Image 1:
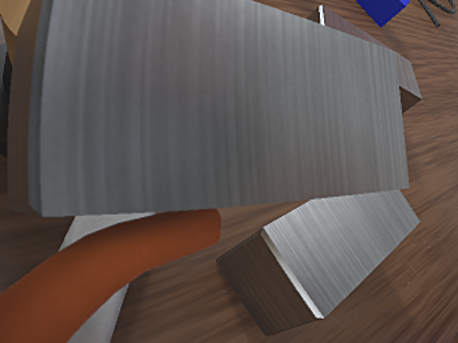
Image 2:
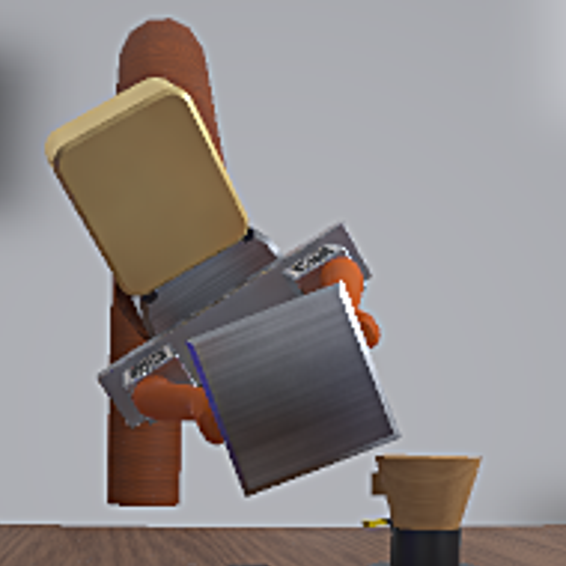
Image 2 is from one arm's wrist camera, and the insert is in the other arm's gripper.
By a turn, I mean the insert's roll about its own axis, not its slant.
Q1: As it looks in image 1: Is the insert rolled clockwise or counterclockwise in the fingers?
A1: Counterclockwise
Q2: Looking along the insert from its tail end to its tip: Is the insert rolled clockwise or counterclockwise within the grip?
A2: Counterclockwise
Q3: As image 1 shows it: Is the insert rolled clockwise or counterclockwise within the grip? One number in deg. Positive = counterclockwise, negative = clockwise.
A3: 11.7
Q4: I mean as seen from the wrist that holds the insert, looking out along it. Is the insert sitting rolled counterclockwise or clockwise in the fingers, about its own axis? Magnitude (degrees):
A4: Counterclockwise, 11.7 deg
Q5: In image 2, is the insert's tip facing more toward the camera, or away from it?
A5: Toward
